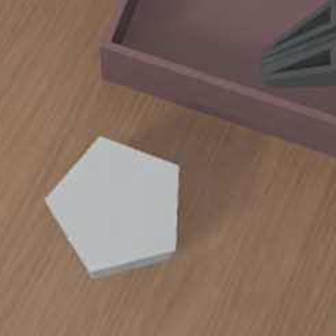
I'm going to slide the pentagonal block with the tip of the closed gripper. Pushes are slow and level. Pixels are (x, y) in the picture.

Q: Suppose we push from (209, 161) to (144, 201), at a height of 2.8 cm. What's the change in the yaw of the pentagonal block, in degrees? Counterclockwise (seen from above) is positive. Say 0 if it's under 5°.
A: 0
